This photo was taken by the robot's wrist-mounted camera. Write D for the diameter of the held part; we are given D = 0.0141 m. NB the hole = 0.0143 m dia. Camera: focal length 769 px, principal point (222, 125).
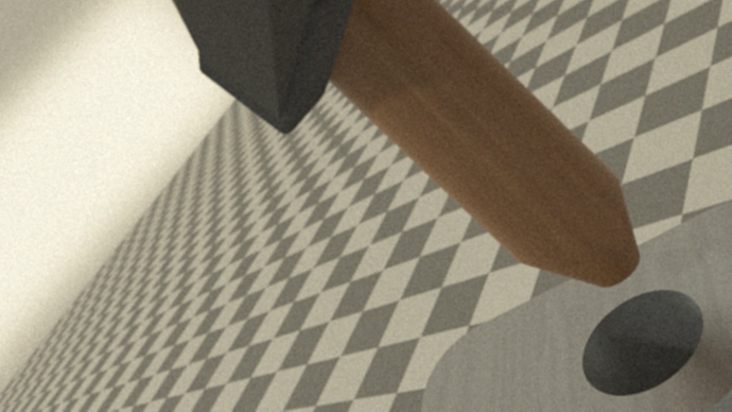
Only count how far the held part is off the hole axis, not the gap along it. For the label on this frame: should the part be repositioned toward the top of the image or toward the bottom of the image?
Bottom

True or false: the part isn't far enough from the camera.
False

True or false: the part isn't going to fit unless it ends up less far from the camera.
True

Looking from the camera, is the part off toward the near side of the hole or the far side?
Far side

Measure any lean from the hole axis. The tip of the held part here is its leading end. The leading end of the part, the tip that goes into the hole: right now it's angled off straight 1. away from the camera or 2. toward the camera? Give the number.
2

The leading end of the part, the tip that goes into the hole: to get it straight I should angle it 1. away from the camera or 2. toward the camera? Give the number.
1
